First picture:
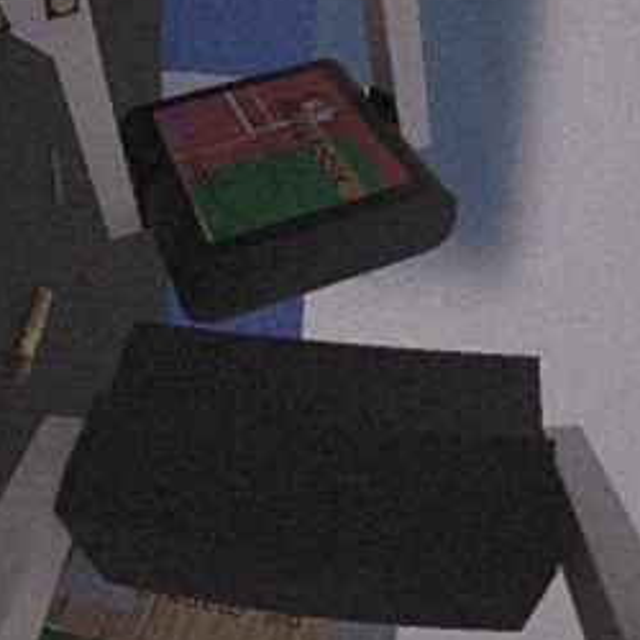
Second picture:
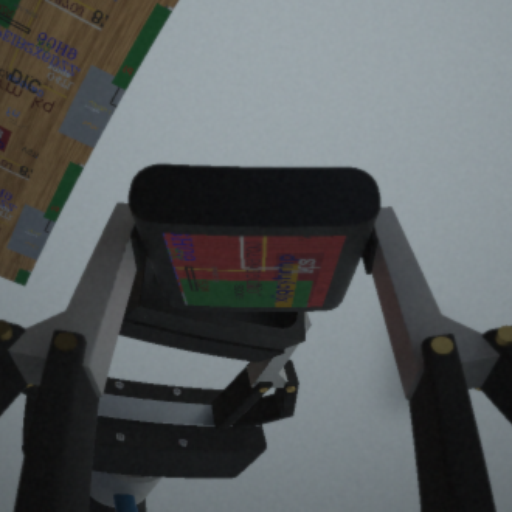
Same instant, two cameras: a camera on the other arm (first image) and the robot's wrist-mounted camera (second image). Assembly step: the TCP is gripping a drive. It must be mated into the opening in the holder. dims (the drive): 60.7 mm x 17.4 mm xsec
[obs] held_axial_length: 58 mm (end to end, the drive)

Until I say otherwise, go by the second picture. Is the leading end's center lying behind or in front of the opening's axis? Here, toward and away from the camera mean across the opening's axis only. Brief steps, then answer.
The second picture: leading end at (253, 288), opening at (230, 295)
The first picture: leading end at (325, 258), opening at (334, 385)
Let g be the gap along the axis, d the offset away from the second picture's camera, and s the offset downward in the second picture
s ≈ 2.3 mm
In the second picture it looks 7.9 mm out along the axis: 0.57 g + 0.82 d - 0.01 s = 7.9
In the first picture it looks 24.6 mm out along the axis: 0.83 g - 0.29 d + 0.47 s = 24.6
Solving: g = 25.5 mm, d = -8.1 mm
=> In front
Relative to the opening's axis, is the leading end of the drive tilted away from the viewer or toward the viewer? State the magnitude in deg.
Away, 25°
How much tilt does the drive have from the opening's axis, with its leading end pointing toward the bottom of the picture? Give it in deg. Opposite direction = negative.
+20
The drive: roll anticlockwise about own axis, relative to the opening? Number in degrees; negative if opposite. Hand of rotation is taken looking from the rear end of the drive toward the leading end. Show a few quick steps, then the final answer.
Across its leading end, its midline runs from (163, 284) to (344, 287)
Matched to the opening, that would run from (163, 284) to (344, 287)
So it's rolled about 0°
=> 0
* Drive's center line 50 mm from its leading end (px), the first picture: (246, 125)
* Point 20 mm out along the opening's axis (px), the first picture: (346, 302)
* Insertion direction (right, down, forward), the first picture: [-0.11, 0.63, -0.77]
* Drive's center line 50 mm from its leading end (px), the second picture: (254, 212)
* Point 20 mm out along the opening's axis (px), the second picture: (257, 279)
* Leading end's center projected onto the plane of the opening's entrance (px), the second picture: (218, 308)
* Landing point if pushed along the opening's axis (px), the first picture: (306, 361)
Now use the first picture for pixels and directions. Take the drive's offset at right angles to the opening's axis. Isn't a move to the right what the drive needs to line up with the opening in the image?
Yes
